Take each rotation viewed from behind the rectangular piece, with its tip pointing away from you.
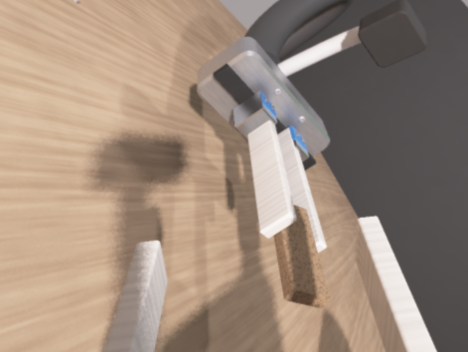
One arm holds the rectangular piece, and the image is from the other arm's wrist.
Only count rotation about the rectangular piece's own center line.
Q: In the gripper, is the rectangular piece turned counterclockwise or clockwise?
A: Clockwise
